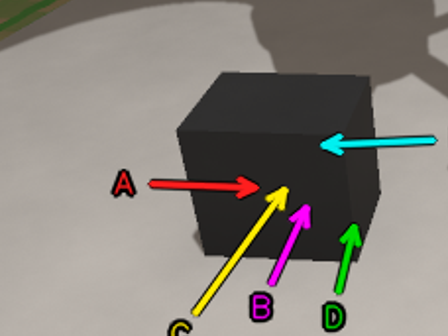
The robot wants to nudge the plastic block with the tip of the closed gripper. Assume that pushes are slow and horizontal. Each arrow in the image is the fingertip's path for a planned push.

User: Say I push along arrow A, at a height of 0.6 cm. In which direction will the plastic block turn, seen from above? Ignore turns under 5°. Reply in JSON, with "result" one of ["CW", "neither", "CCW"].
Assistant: {"result": "CW"}
